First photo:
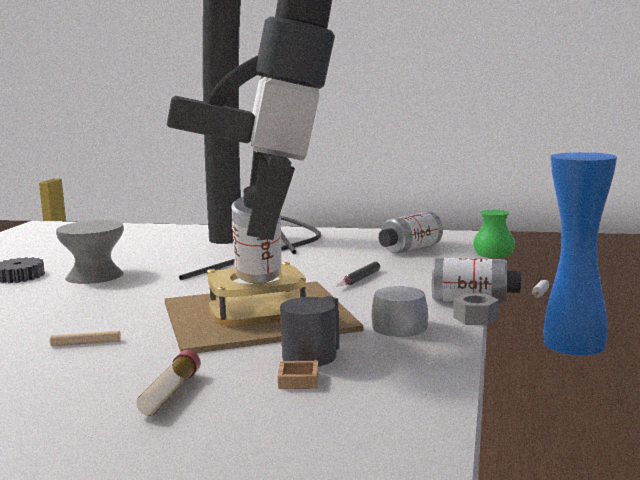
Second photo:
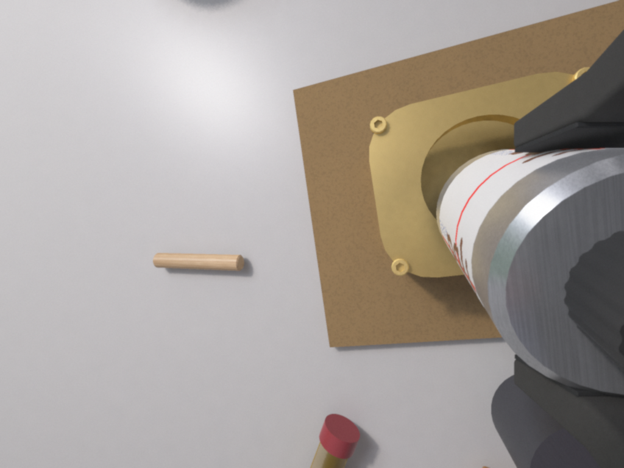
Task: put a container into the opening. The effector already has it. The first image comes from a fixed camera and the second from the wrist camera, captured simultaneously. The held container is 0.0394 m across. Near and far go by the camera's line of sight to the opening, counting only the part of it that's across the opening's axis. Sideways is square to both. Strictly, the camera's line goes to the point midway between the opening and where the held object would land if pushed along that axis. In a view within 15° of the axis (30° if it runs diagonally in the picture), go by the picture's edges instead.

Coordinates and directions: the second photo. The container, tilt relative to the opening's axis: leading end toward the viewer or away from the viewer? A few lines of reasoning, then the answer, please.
Leading end at (497, 209)
50 mm back along its center line: (584, 257)
If it were straight, that would be at (590, 187)
The difference has a component of 31.1 px toward the viewer
At about 6.3 px/mm, that's 31.1 / 6.3 = 4.9 mm
Its rear end leans asin(4.9 / 50) = 6° that way, so its leading end points away from the viewer
=> Away
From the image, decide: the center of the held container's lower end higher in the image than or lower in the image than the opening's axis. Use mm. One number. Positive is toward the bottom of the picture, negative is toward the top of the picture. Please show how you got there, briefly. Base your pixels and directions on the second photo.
Leading end at (497, 209), opening at (487, 177)
Gap along the axis ≈ 6.2 mm
Pushed straight in, it lands at (491, 210)
Its miss has a component of 31.9 px toward the bottom of the picture
Scale that way ≈ 2.8 px/mm
Offset = 31.9 / 2.8 = 11.4 mm
=> 11.4
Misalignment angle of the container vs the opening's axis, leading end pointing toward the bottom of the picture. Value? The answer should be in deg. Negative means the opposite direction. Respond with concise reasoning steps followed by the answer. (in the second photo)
Leading end at (497, 209)
50 mm back along its center line: (584, 257)
If it were straight, that would be at (590, 187)
The difference has a component of 65.5 px toward the bottom of the picture
At about 5.55 px/mm, that's 65.5 / 5.55 = 11.8 mm
Its rear end leans asin(11.8 / 50) = 14° that way, so its leading end points toward the top of the picture
=> -14
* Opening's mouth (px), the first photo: (256, 276)
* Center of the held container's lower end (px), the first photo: (258, 272)
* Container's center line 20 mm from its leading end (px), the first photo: (257, 252)
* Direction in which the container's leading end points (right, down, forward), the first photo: [-0.01, 0.89, 0.46]
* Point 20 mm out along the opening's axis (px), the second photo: (508, 166)
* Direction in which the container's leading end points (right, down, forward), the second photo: [0.24, -0.26, 0.94]
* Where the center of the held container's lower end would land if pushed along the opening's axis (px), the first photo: (258, 279)
